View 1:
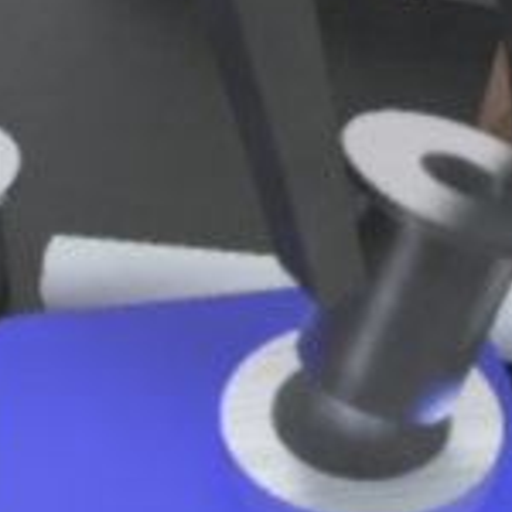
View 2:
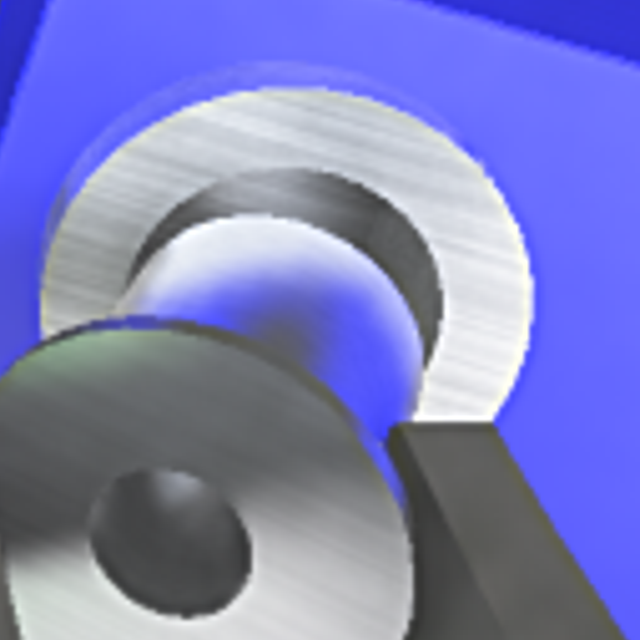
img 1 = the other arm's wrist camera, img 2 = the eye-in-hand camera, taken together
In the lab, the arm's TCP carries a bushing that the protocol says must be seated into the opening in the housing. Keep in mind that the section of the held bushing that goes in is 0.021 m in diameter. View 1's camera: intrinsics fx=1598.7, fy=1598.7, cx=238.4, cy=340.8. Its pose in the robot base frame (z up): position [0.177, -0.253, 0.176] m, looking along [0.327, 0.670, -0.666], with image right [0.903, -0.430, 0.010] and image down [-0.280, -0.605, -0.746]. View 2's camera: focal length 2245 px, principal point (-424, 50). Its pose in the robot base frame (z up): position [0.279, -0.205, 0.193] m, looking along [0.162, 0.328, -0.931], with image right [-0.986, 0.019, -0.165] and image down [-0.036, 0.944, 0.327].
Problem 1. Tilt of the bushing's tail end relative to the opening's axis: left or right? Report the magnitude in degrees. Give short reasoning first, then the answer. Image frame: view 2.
Leading end at (268, 354)
20 mm back along its center line: (200, 484)
If it were straight, that would be at (307, 498)
The difference has a component of 99.4 px left
At about 16.22 px/mm, that's 99.4 / 16.22 = 6.1 mm
Its tail end leans asin(6.1 / 20) = 18° that way, so its leading end points right
Answer: left, 18 deg
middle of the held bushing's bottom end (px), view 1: (376, 369)
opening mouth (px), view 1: (361, 414)
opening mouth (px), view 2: (281, 311)
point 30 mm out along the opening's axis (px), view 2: (343, 524)
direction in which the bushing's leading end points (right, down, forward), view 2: [0.47, -0.30, 0.83]
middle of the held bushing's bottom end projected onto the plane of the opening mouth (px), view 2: (257, 311)
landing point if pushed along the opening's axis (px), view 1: (372, 410)
